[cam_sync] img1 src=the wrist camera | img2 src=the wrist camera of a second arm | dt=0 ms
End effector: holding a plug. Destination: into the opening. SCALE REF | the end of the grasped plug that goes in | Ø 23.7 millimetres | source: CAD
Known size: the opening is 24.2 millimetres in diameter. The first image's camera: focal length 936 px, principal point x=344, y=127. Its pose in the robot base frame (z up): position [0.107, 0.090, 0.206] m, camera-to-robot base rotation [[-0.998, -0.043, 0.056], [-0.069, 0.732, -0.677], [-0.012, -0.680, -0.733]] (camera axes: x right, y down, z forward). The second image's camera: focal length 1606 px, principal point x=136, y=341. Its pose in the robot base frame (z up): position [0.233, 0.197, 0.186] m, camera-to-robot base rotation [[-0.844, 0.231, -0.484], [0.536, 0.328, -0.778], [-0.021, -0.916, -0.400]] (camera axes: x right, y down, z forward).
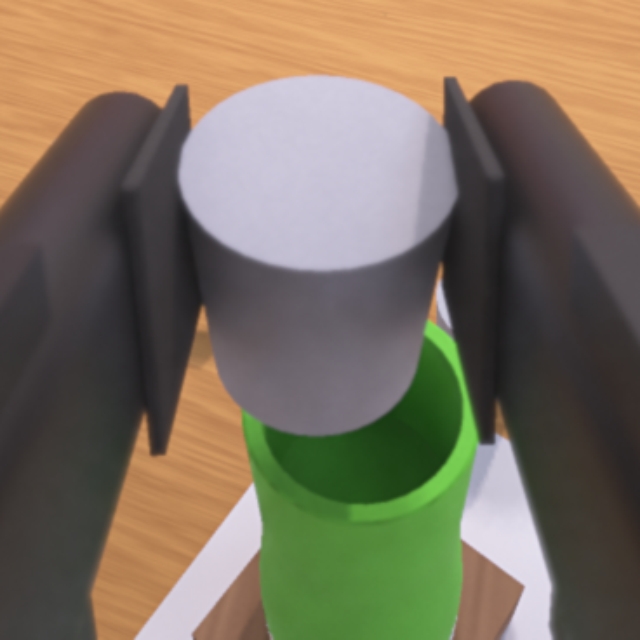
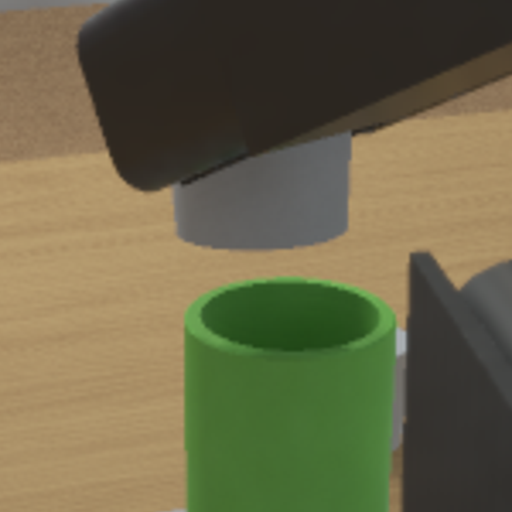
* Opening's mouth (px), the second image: x=289, y=314
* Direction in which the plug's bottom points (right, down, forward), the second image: [0.05, 0.95, 0.30]

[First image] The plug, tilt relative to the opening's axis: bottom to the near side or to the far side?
Near side

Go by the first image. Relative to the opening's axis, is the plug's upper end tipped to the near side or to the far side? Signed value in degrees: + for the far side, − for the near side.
6

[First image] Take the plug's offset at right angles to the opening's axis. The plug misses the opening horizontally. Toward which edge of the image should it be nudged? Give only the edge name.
right
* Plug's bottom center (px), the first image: x=316, y=343
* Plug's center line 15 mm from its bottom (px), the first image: x=318, y=251
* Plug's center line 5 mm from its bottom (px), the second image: x=260, y=191
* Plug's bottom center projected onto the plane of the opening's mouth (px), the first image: x=320, y=399
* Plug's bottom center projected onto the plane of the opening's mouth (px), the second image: x=260, y=322
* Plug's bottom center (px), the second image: x=261, y=229
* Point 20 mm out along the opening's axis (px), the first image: x=361, y=311
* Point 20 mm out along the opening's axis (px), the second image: x=292, y=171
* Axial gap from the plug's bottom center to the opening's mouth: 13.1 mm
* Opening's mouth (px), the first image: x=361, y=402

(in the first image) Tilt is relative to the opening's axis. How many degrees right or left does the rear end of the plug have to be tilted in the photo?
3° left.
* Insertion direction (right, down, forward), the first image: [0.01, 0.68, 0.73]
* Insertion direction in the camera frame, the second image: [0.02, 0.92, 0.40]
